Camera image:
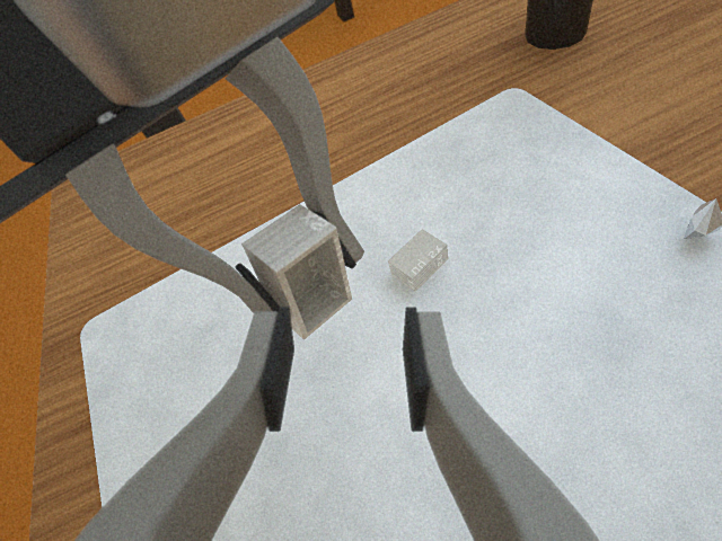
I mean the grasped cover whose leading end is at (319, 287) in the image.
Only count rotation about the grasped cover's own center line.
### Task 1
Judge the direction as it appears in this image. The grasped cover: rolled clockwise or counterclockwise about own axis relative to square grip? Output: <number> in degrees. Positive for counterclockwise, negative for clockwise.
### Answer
-9
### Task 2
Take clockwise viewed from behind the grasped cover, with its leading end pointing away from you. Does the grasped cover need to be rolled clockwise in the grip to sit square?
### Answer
yes
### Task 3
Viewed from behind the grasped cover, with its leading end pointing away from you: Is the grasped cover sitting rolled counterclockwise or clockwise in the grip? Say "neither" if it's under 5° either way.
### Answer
counterclockwise
